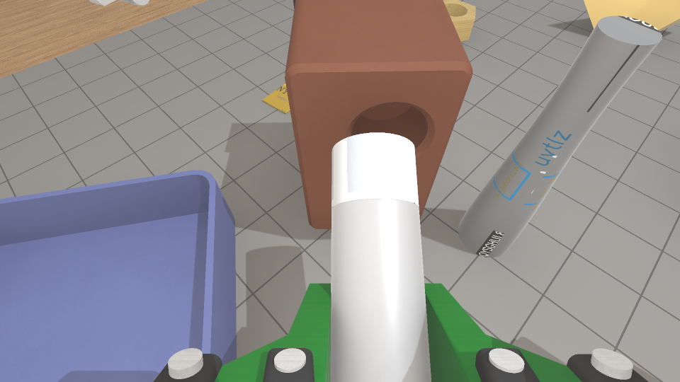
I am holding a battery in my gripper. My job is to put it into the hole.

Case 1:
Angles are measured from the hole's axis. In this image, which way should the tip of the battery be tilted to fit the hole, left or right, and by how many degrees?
Left, 4.3 degrees
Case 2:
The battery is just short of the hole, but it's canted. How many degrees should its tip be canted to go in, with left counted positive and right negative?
+4.3°
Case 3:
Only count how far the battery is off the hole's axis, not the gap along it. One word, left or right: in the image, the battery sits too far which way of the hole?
left
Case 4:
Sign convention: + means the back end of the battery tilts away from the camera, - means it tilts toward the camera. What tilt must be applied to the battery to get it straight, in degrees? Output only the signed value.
-19.1
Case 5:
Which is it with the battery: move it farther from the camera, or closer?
Move it farther from the camera, 8.8 mm.
